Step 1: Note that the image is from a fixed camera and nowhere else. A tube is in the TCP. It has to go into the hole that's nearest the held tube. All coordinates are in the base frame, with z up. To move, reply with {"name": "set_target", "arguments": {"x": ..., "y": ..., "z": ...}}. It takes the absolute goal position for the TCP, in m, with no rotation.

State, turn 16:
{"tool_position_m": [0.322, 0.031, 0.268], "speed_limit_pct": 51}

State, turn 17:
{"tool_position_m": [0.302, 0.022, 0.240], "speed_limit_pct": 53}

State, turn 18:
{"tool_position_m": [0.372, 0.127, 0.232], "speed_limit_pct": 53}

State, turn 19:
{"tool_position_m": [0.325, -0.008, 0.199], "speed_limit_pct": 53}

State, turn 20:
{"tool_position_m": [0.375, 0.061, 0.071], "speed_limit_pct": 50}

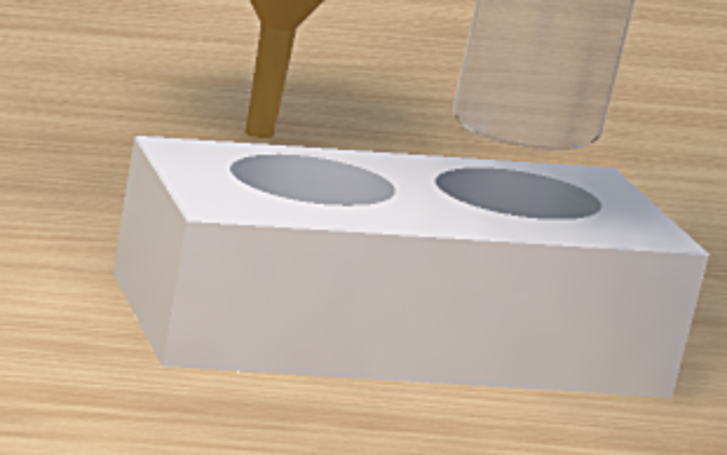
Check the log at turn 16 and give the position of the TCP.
[0.322, 0.031, 0.268]
